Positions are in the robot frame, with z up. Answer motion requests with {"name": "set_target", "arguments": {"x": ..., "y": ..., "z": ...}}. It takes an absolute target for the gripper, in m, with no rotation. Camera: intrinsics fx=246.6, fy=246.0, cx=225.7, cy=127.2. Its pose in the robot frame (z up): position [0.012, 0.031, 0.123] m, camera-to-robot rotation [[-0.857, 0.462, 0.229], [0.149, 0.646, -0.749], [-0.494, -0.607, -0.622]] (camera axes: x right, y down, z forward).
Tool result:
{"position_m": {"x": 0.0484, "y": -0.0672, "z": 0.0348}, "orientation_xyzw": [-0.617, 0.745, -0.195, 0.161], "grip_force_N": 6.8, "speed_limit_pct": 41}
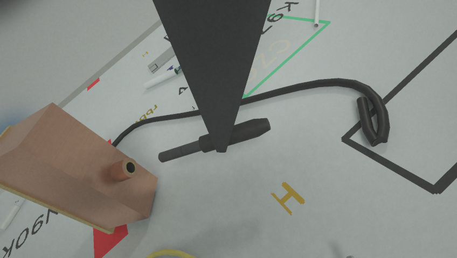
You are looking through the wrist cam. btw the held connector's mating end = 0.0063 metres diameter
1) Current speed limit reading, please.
41%
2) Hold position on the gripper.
{"name": "set_target", "arguments": {"x": 0.0484, "y": -0.0672, "z": 0.0348}}
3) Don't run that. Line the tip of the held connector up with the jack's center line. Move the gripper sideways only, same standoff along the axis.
{"name": "set_target", "arguments": {"x": 0.0485, "y": -0.0666, "z": 0.0366}}
